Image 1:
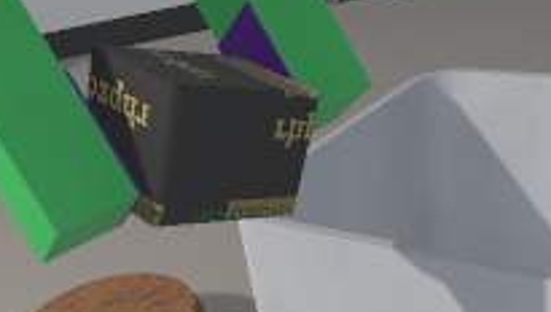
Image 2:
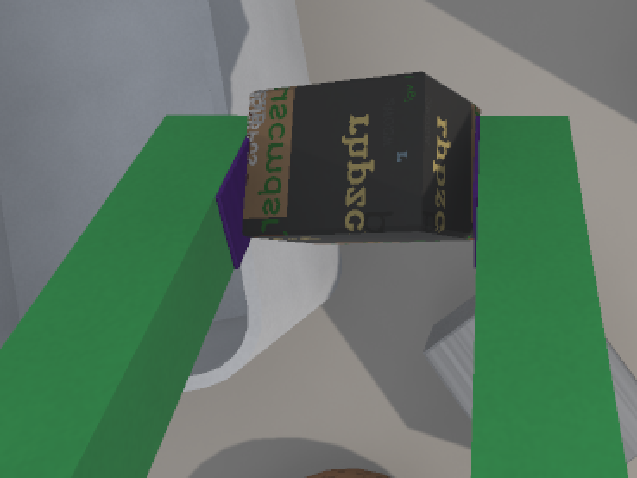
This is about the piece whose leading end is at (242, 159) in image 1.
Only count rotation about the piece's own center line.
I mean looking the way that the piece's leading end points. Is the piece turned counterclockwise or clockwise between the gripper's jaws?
counterclockwise
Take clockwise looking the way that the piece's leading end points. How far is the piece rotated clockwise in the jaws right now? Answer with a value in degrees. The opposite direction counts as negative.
-21
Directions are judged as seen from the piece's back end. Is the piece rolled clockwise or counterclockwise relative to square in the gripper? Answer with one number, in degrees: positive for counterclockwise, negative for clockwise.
21
